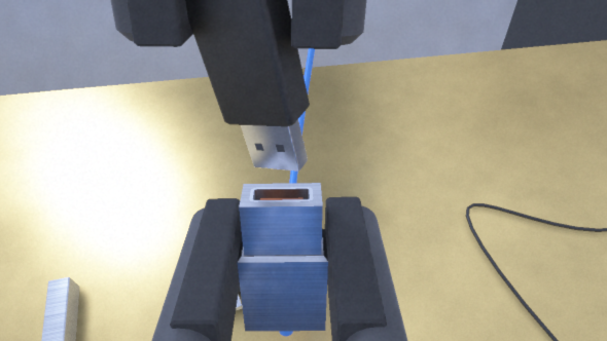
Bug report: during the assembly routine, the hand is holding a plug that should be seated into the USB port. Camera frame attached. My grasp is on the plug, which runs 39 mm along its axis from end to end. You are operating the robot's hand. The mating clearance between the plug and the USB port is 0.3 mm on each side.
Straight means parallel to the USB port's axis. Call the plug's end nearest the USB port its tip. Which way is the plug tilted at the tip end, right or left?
Right
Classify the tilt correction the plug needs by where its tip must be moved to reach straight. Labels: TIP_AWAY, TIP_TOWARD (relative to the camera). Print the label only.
TIP_TOWARD
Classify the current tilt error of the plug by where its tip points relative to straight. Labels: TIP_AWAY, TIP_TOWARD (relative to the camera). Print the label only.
TIP_AWAY
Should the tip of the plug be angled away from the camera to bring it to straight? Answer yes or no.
no
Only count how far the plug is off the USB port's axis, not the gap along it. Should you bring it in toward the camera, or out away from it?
In toward the camera
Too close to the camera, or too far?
Too far.
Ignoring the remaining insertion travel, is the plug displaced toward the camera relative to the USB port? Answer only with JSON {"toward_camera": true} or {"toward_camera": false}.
{"toward_camera": false}
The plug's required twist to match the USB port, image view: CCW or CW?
CCW
